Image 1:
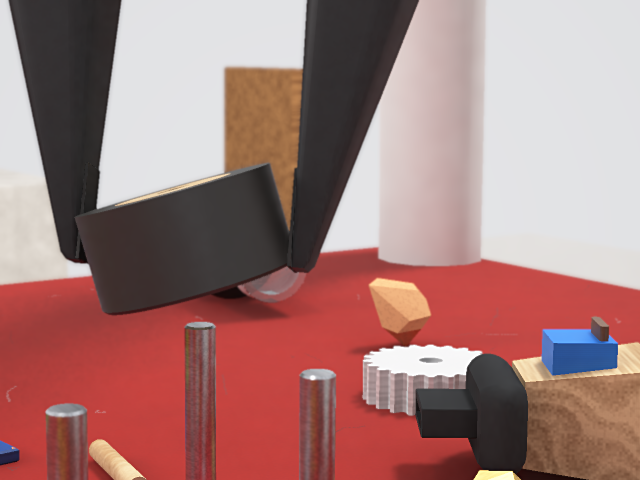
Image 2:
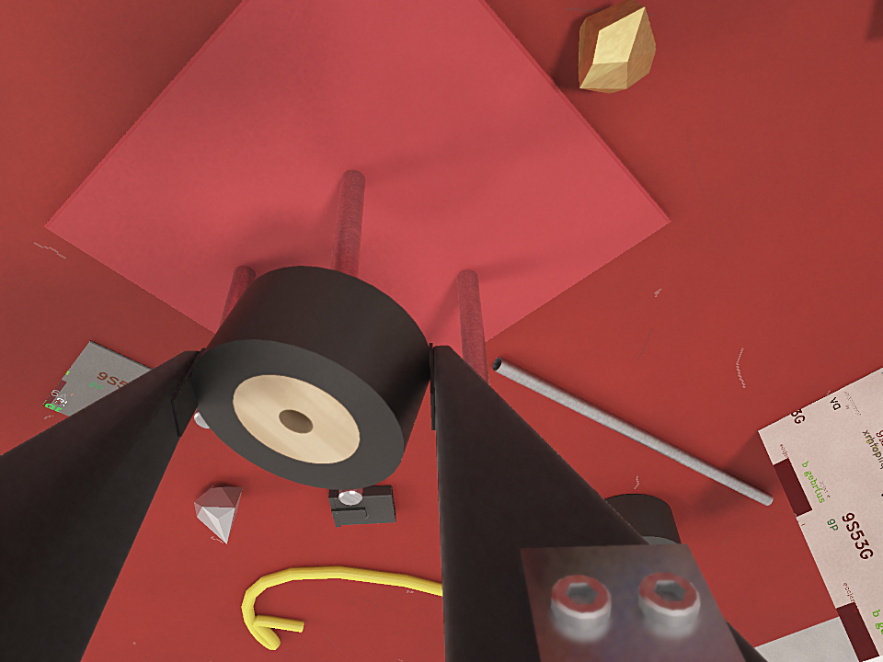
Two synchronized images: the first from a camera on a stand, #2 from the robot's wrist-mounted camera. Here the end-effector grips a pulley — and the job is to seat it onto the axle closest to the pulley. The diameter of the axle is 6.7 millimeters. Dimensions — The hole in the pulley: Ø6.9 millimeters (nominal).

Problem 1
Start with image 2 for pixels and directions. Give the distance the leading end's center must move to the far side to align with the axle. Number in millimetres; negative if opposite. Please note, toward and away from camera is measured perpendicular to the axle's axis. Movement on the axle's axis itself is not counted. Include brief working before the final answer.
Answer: Image 2: leading end at (334, 344), axle at (339, 322)
Image 1: leading end at (200, 285), axle at (200, 324)
Let g be the gap along the axis, d the offset away from image 2's camera, and s the offset to the right in image 2
s ≈ -0.4 mm
In image 2 it looks 4.6 mm out along the axis: 0.68 g + 0.73 d = 4.6
In image 1 it looks 8.2 mm out along the axis: 0.98 g - 0.19 d - 0.09 s = 8.2
Solving: g = 8.1 mm, d = -1.2 mm
Answer: +1.2

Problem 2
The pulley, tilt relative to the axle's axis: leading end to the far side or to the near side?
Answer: near side

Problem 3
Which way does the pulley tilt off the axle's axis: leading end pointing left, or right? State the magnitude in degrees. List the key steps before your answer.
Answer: Leading end at (334, 344)
20 mm back along its center line: (298, 416)
If it were straight, that would be at (327, 418)
The difference has a component of 28.7 px left
At about 5.32 px/mm, that's 28.7 / 5.32 = 5.4 mm
Its rear end leans asin(5.4 / 20) = 16° that way, so its leading end points right
Answer: 16 degrees right
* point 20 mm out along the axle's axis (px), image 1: (199, 231)
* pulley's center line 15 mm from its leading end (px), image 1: (181, 218)
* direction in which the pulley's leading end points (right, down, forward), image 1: [0.26, 0.96, 0.10]
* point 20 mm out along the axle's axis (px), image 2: (332, 390)
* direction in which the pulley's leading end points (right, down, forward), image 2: [0.24, -0.67, 0.70]
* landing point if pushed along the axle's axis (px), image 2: (337, 318)
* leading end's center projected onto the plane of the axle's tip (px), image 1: (200, 323)
